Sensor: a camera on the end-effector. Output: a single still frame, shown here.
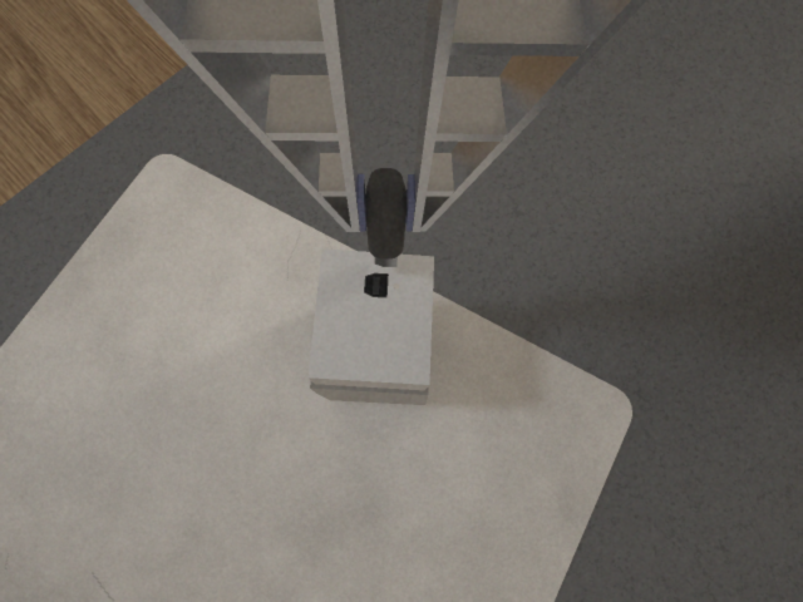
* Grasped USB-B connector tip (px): (385, 256)
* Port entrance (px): (376, 285)
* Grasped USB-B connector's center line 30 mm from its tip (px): (386, 207)
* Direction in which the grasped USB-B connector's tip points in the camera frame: [-0.03, 0.36, 0.93]
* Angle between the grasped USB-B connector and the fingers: 0°
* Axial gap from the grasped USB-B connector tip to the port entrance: 6.9 mm
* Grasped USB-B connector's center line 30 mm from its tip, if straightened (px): (388, 216)
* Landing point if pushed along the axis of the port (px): (385, 263)
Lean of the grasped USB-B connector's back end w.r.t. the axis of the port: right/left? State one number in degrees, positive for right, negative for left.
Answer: -1
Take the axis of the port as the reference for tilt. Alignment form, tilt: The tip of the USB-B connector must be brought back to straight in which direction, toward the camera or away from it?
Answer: The tip must be brought back 5° away from the camera.
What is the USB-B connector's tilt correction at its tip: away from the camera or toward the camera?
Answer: The tip needs 5° away from the camera.
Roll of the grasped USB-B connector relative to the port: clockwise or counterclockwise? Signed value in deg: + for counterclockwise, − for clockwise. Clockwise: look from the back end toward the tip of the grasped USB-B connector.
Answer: 4
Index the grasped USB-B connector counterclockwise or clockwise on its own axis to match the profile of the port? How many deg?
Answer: Clockwise, 4°
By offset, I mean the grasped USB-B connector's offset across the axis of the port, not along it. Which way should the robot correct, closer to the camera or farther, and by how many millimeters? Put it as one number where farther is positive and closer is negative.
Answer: -7.8 mm
